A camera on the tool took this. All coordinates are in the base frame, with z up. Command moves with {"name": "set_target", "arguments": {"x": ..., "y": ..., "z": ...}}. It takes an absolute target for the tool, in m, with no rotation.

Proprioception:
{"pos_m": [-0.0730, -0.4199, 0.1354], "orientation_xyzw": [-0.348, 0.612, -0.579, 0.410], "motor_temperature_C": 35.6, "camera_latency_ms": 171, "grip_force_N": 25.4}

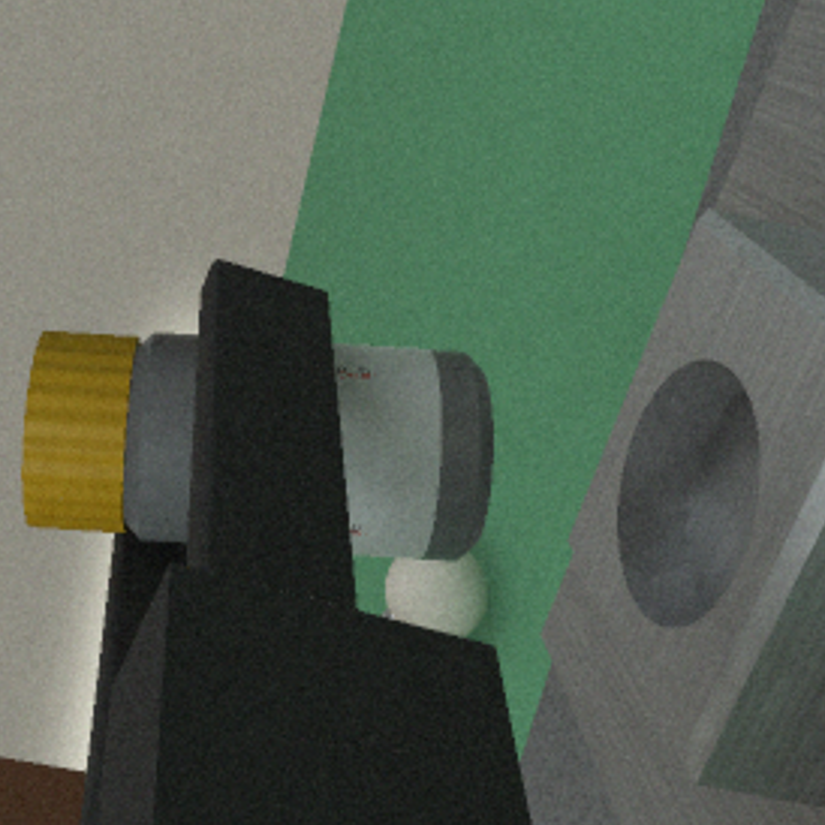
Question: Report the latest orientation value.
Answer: [-0.348, 0.612, -0.579, 0.410]
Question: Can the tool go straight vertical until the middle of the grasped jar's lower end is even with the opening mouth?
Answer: {"name": "set_target", "arguments": {"x": -0.0730, "y": -0.4199, "z": 0.1070}}
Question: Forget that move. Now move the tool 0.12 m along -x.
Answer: {"name": "set_target", "arguments": {"x": -0.1930, "y": -0.4199, "z": 0.1354}}
